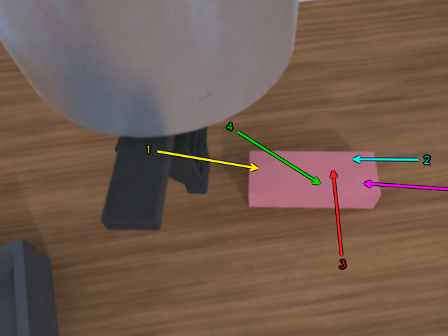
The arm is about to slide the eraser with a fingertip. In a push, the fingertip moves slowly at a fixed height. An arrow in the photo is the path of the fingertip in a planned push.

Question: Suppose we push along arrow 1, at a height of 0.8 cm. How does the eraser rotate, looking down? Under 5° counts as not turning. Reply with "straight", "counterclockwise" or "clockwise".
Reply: straight
